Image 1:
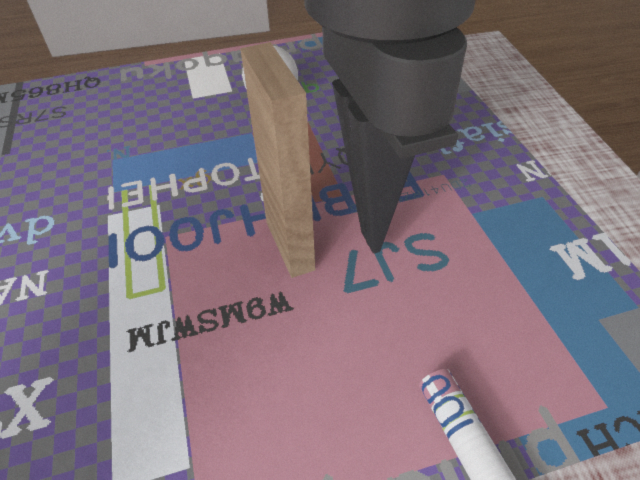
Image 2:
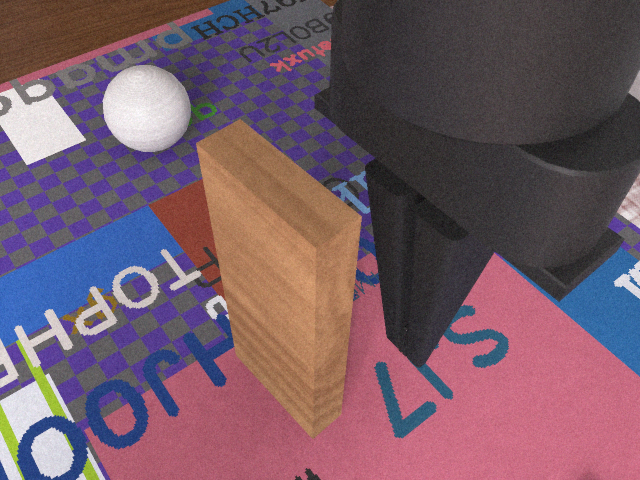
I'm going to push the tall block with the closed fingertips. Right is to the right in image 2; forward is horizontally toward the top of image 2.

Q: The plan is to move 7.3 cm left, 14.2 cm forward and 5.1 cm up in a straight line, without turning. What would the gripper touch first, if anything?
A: Nothing
